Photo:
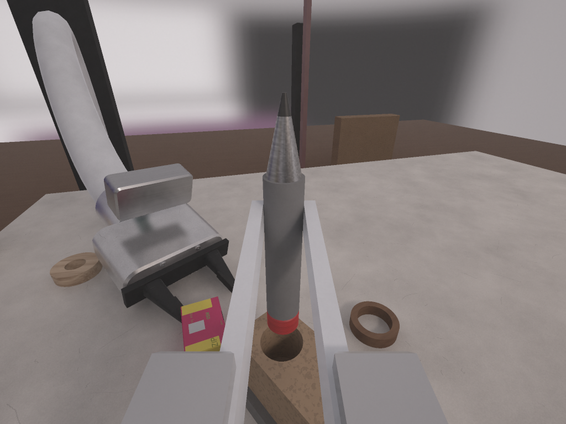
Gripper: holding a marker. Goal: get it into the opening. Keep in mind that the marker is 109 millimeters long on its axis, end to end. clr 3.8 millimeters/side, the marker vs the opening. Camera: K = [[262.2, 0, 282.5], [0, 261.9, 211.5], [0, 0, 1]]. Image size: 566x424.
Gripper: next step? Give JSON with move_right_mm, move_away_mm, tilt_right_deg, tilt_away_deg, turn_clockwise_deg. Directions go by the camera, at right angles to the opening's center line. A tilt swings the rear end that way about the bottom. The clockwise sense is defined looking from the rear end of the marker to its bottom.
{"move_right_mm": -0.6, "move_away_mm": 2.0, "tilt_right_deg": 0, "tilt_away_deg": 0, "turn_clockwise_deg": 0}
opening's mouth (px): (281, 340)
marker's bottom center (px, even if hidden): (282, 322)
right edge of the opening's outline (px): (303, 340)
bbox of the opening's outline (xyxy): [260, 323, 303, 361]
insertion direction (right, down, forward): [0.00, 0.89, 0.46]
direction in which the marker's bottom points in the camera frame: [-0.01, 0.89, 0.46]

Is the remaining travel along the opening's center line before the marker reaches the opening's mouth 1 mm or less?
no
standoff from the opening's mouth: 17.2 mm
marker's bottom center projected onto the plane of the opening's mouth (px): (282, 344)
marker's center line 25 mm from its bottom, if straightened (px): (282, 285)
